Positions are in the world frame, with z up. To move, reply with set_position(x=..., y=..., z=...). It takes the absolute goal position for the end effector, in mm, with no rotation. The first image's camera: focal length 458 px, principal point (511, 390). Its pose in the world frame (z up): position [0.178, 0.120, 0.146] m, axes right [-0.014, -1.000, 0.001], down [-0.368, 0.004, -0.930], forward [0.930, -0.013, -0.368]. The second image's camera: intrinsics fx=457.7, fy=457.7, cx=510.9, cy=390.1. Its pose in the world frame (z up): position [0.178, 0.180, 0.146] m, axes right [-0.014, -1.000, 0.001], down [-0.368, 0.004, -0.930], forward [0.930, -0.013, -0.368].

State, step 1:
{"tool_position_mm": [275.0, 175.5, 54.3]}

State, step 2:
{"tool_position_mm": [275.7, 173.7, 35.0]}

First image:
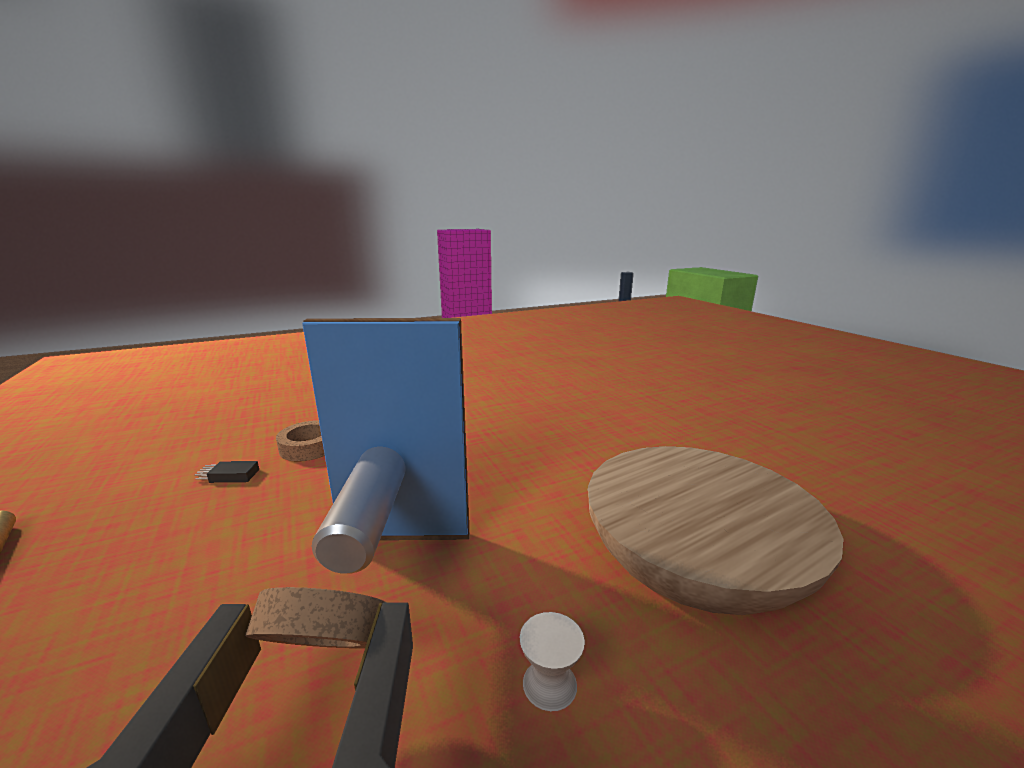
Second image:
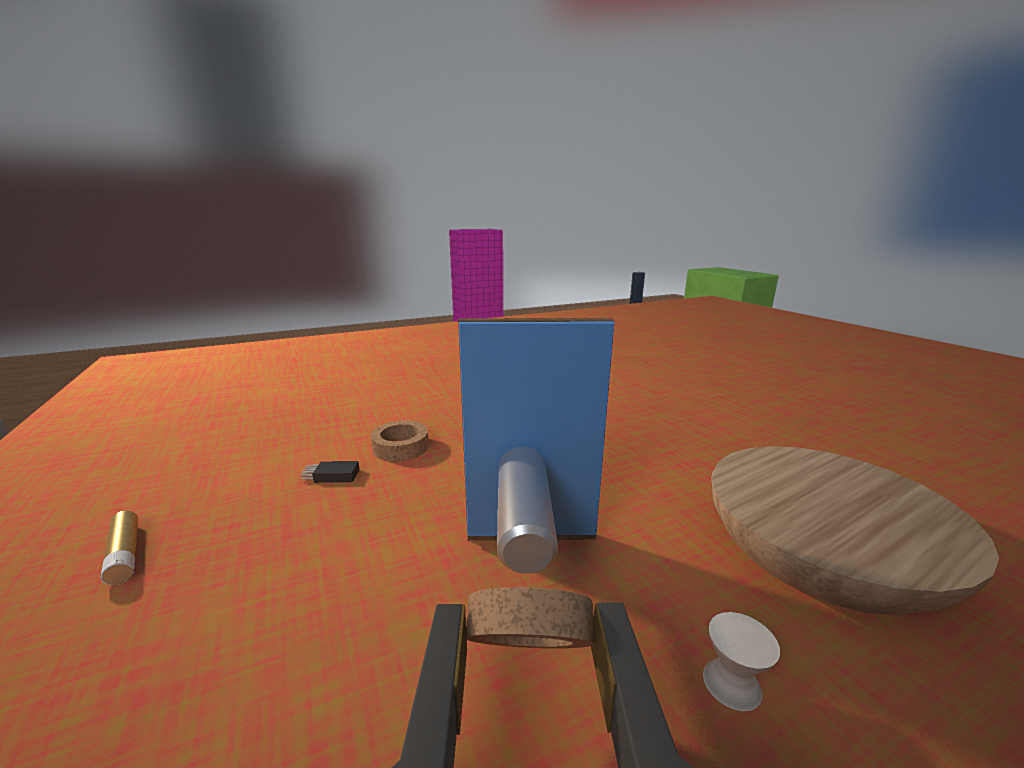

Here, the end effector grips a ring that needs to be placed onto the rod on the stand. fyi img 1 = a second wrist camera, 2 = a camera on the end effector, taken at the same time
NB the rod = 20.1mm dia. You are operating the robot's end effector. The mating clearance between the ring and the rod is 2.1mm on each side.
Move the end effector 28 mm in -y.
set_position(x=275.7, y=145.7, z=35.0)

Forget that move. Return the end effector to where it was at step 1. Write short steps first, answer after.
Now at [275.7, 173.7, 35.0]
Move by [-0.7, 1.8, 19.3]
x: 275.7 - 0.7 = 275.0
y: 173.7 + 1.8 = 175.5
z: 35.0 + 19.3 = 54.3
So: set_position(x=275.0, y=175.5, z=54.3)

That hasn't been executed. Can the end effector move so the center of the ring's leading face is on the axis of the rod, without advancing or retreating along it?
set_position(x=275.7, y=173.8, z=39.1)
